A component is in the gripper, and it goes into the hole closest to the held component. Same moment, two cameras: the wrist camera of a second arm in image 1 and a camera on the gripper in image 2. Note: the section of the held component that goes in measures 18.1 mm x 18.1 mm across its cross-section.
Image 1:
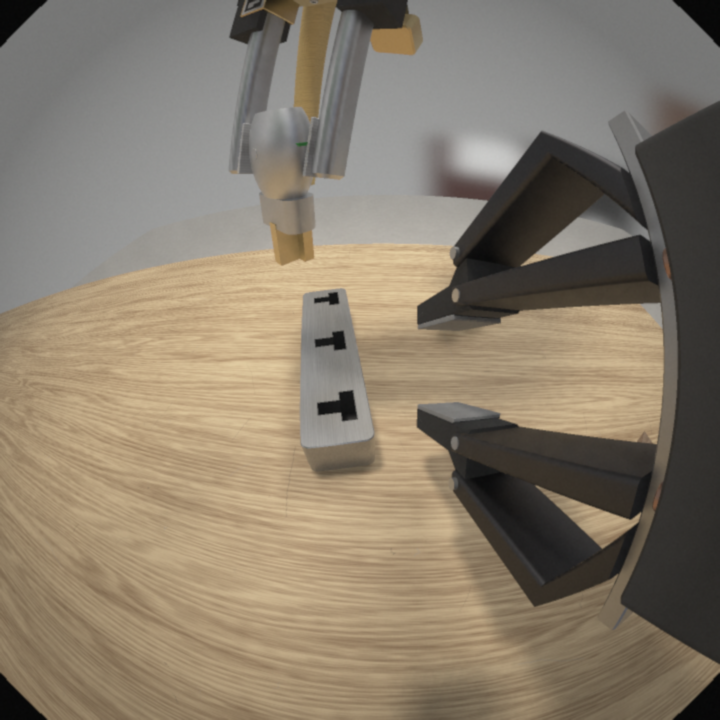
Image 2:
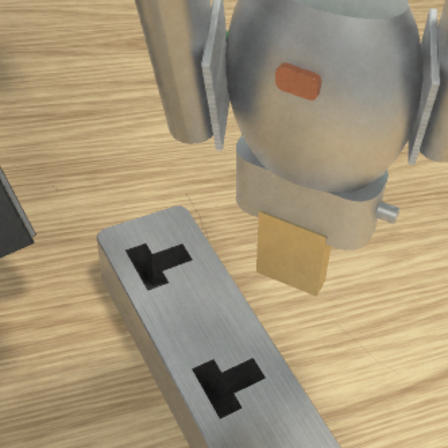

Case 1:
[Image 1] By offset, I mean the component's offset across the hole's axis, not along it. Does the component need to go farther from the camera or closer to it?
Closer to the camera, by 3.2 mm.
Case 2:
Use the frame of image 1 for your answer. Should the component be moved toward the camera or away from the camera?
toward the camera
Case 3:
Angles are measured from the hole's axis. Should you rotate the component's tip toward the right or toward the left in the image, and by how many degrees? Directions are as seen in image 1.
Toward the right, 2°
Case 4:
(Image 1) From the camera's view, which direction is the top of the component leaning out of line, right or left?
Right
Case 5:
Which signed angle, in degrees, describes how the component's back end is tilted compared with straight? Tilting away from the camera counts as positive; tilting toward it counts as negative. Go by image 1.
-4°
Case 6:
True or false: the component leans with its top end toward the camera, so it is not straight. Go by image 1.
True
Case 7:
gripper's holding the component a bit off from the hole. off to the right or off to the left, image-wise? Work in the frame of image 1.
to the left
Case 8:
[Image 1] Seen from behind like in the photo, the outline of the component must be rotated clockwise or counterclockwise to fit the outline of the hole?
clockwise
